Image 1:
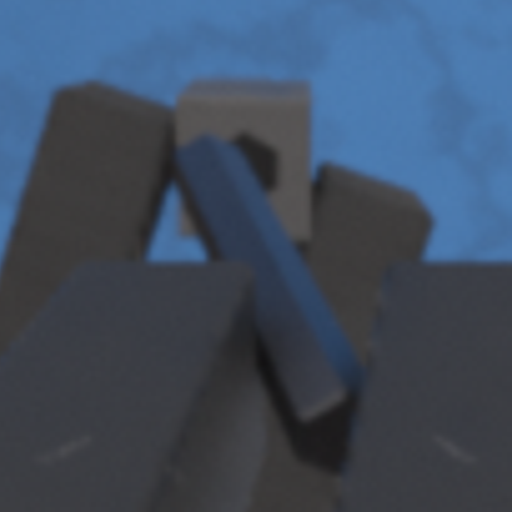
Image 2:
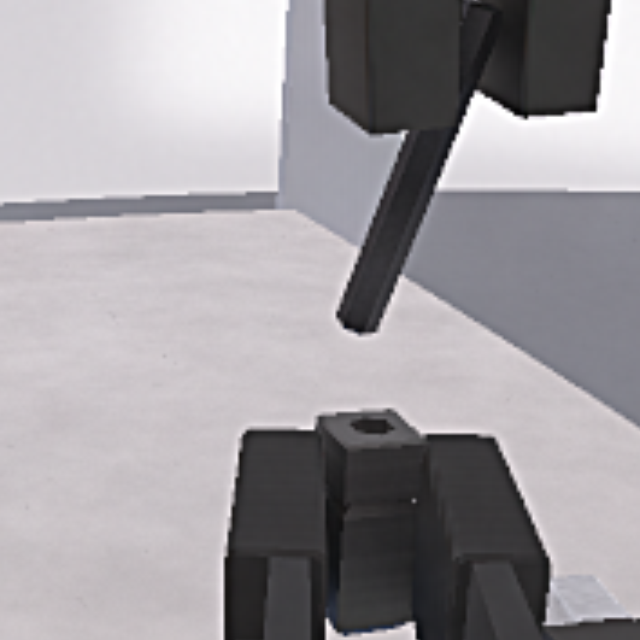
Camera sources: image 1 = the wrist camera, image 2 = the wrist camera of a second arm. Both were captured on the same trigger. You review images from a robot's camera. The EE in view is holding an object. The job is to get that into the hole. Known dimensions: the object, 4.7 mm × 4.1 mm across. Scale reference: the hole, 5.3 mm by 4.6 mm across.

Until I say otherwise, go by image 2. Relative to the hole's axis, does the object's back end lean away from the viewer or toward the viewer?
toward
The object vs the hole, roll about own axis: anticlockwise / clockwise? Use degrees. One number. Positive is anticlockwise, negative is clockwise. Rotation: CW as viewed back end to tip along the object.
0
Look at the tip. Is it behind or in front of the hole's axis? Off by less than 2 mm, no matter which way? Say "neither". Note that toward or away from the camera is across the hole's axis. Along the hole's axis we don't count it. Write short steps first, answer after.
Tip at [355, 325], hole at [372, 426]
Gap along the axis ≈ 11.0 mm
Pushed straight in, it lands at [349, 423]
Its miss has a component of 1.5 px away from the viewer
Scale that way ≈ 3.25 px/mm
Offset = 1.5 / 3.25 = 0.5 mm
Answer: neither
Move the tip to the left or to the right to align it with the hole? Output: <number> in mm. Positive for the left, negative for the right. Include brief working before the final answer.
Tip at [355, 325], hole at [372, 426]
Gap along the axis ≈ 11.0 mm
Pushed straight in, it lands at [349, 423]
Its miss has a component of 22.6 px to the left
Scale that way ≈ 9.2 px/mm
Offset = 22.6 / 9.2 = 2.5 mm
Answer: -2.5
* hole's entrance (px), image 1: [244, 169]
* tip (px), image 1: [205, 166]
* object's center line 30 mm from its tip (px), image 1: [311, 374]
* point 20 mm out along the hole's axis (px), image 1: [234, 205]
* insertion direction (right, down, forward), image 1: [-0.13, -0.22, 0.97]
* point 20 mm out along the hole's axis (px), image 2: [383, 245]
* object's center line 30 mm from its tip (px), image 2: [459, 64]
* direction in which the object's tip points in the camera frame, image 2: [-0.32, 0.79, 0.52]
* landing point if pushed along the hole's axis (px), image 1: [214, 149]
